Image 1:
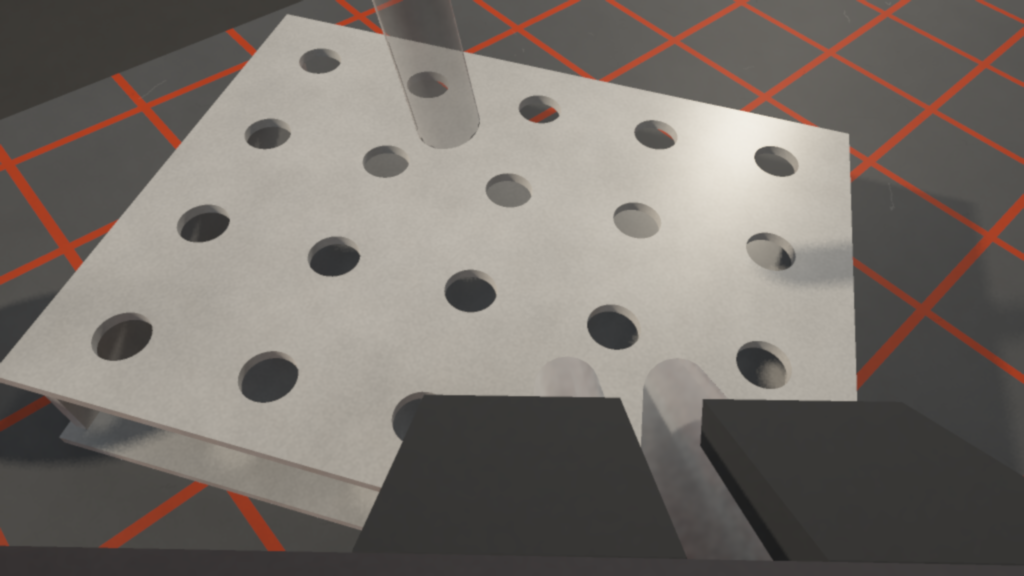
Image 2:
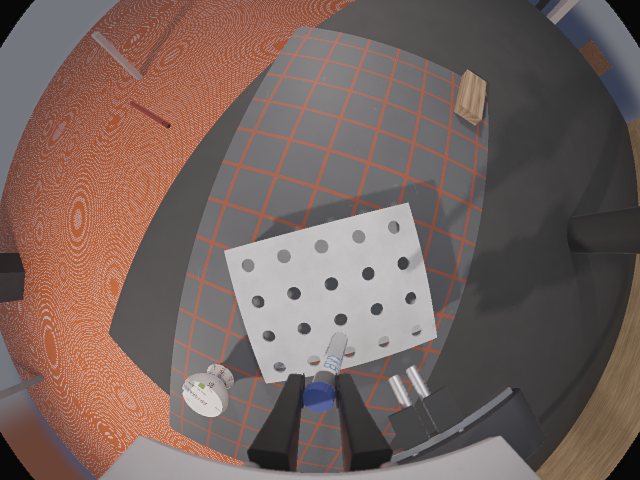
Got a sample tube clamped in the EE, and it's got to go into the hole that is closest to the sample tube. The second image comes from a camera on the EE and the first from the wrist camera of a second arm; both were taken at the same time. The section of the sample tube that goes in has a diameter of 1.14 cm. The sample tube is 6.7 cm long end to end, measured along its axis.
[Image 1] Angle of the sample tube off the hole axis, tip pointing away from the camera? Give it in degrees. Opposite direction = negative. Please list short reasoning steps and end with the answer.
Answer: If it were straight, the sample tube would be seen about 49° from end-on
It's seen about 54° from end-on
Its back end leans 54 - 49 = 5° away from the camera, so its tip points toward the camera
Answer: -5
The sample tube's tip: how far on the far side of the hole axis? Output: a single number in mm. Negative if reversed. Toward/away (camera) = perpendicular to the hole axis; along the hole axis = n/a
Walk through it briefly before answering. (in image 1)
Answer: Image 1: tip at (450, 130), hole at (470, 290)
Image 2: tip at (339, 339), hole at (340, 319)
Let g be the gap along the axis, d the offset away from image 1's camera, and s the offset to the right in image 1
s ≈ -4.0 mm
In image 1 it looks 28.4 mm out along the axis: 0.59 g + 0.81 d + 0.02 s = 28.4
In image 2 it looks 12.8 mm out along the axis: 0.31 g - 0.92 d - 0.26 s = 12.8
Solving: g = 45.0 mm, d = 2.4 mm
Answer: 2.4
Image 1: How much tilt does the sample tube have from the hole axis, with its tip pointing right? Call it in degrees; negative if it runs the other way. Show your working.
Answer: Tip at (450, 130)
20 mm back along its center line: (420, 28)
If it were straight, that would be at (448, 30)
The difference has a component of 28.3 px left
At about 6.46 px/mm, that's 28.3 / 6.46 = 4.4 mm
Its back end leans asin(4.4 / 20) = 13° that way, so its tip points right
Answer: 13
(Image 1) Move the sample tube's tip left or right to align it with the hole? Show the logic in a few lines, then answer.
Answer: Tip at (450, 130), hole at (470, 290)
Gap along the axis ≈ 45.1 mm
Pushed straight in, it lands at (453, 282)
Its miss has a component of 17.8 px left
Scale that way ≈ 4.39 px/mm
Offset = 17.8 / 4.39 = 4.1 mm
Answer: right
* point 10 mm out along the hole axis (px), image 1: (471, 263)
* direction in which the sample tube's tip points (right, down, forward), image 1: [0.17, 0.63, 0.76]
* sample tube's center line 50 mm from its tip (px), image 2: (325, 380)
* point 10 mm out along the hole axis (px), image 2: (341, 323)
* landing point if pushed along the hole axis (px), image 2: (335, 320)
